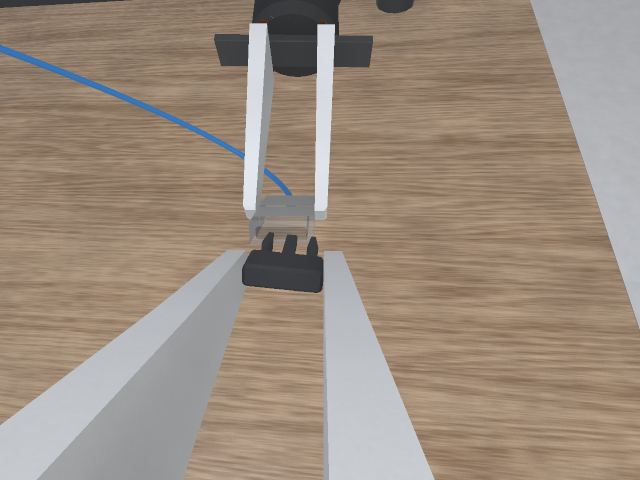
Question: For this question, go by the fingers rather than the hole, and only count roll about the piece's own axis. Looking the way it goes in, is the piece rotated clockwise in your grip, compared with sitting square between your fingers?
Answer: Yes

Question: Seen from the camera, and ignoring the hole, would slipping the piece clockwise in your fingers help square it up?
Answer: No

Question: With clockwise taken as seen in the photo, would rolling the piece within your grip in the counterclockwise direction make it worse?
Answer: No

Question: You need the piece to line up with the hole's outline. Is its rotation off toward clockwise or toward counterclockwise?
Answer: It's off toward clockwise.

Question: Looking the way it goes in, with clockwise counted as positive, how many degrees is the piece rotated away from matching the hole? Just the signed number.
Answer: +6

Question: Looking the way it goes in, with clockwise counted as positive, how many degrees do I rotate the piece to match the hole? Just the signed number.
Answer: -6

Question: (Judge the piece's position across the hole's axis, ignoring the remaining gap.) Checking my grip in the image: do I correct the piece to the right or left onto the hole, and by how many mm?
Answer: Left, 5.2 mm

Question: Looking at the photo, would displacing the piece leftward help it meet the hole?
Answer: Yes

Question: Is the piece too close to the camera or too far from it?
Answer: Too close

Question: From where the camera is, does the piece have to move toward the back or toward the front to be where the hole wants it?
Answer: back
